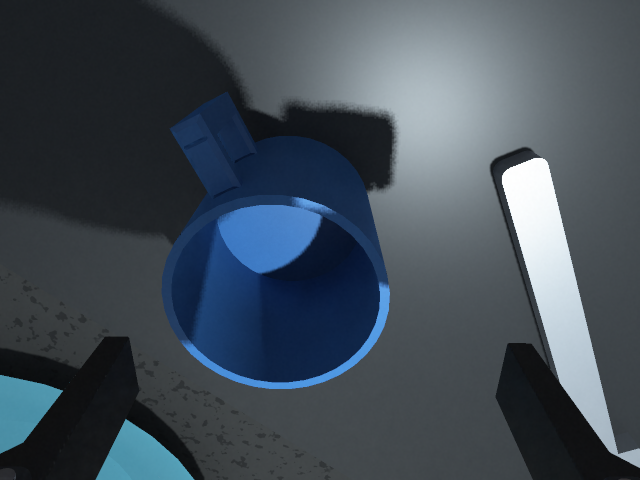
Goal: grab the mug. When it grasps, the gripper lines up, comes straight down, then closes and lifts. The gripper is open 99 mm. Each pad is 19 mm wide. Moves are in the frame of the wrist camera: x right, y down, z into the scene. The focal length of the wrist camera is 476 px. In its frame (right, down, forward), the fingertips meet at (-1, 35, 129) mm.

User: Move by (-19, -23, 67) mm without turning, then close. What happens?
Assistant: It's held firmly, and lifts cleanly.

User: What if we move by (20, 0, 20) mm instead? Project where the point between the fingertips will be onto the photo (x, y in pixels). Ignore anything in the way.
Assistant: (383, 351)

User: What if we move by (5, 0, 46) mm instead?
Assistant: (332, 333)

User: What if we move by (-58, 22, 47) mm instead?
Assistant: (162, 393)

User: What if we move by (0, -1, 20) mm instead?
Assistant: (318, 347)
